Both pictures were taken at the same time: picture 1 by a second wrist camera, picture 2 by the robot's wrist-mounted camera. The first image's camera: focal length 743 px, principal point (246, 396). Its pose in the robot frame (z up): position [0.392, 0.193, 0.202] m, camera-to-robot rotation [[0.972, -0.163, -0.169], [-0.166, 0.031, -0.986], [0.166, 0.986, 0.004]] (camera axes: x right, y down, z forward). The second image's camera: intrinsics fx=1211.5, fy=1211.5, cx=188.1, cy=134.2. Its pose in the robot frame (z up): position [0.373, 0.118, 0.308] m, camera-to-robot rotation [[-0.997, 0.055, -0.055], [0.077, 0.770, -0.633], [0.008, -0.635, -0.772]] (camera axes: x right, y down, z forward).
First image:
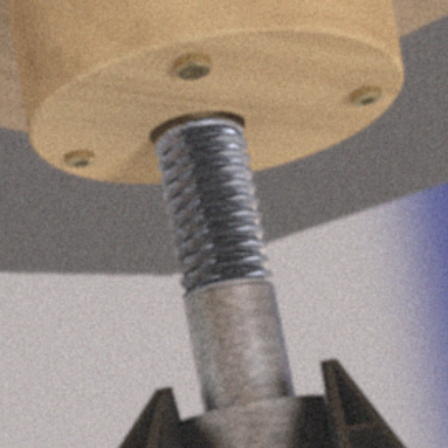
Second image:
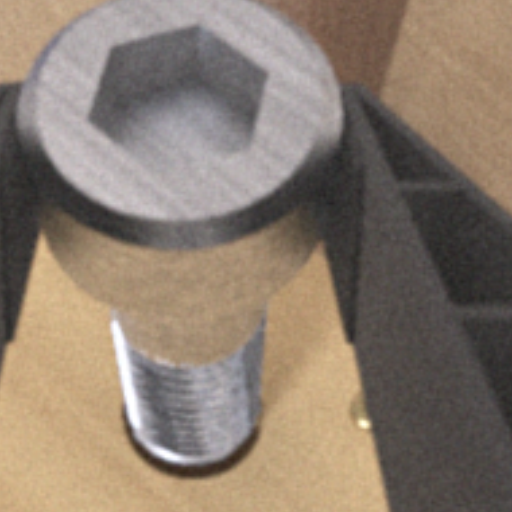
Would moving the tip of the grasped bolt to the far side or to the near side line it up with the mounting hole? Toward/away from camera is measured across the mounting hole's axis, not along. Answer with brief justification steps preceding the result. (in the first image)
The first image: leading end at (199, 137), mounting hole at (197, 130)
The second image: leading end at (192, 400), mounting hole at (192, 412)
Let g be the gap along the axis, d the offset away from the first image's camera, and s the offset to the right in the first image
s ≈ 0.2 mm
In the first image it looks 1.4 mm out along the axis: 0.94 g + 0.34 d = 1.4
In the second image it looks 1.7 mm out along the axis: 0.45 g + 0.89 d + 0.07 s = 1.7
Solving: g = 1.0 mm, d = 1.4 mm
Answer: near side
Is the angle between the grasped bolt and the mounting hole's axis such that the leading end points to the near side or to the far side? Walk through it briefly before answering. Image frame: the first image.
If it were straight, the grasped bolt would be seen about 71° from end-on
It's seen about 65° from end-on
Its back end leans 71 - 65 = 6° to the near side, so its leading end points to the far side
Answer: far side
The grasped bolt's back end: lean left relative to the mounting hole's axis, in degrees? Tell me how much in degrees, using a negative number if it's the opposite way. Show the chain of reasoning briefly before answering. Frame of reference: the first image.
Leading end at (199, 137)
50 mm back along its center line: (242, 365)
If it were straight, that would be at (238, 368)
The difference has a component of 4.5 px right
At about 4.74 px/mm, that's 4.5 / 4.74 = 0.9 mm
Its back end leans asin(0.9 / 50) = 1° that way, so its leading end points left
Answer: -1
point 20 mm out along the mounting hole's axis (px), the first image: (213, 223)
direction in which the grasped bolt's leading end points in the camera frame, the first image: [-0.18, -0.98, 0.09]
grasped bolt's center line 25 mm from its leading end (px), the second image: (189, 328)
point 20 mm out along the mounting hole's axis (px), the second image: (194, 344)
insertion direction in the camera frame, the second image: [-0.01, 0.64, 0.77]
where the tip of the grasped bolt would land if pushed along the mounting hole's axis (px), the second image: (192, 404)
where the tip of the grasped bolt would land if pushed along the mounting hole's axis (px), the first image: (198, 133)
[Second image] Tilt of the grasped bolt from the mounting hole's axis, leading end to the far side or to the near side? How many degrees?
far side, 5 deg
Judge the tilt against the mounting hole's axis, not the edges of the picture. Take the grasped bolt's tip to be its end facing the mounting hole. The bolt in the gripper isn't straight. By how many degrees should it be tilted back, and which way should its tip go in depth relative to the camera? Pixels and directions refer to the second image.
5°, tip toward the camera
